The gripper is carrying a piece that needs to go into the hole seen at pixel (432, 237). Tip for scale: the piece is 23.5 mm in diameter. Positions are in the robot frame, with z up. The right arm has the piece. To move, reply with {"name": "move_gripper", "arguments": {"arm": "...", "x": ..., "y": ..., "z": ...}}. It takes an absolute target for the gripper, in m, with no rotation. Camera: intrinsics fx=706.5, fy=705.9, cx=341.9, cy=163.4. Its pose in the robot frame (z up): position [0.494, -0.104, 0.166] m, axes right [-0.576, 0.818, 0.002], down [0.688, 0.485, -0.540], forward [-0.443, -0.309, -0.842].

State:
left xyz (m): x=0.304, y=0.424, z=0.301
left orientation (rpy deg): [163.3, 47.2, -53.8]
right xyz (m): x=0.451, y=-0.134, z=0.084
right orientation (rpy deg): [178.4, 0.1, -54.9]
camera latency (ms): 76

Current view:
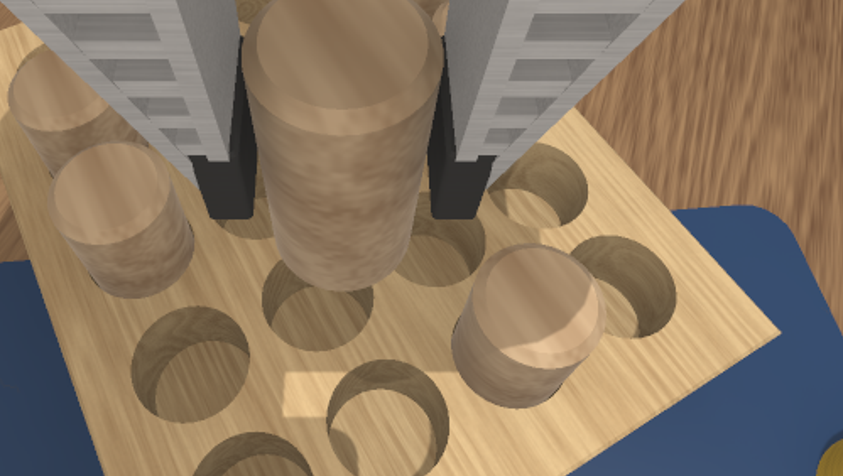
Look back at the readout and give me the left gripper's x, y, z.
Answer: x=0.304, y=0.424, z=0.301
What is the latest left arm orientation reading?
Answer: [163.3, 47.2, -53.8]
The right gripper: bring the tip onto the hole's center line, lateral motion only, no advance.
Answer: {"name": "move_gripper", "arguments": {"arm": "right", "x": 0.426, "y": -0.126, "z": 0.084}}
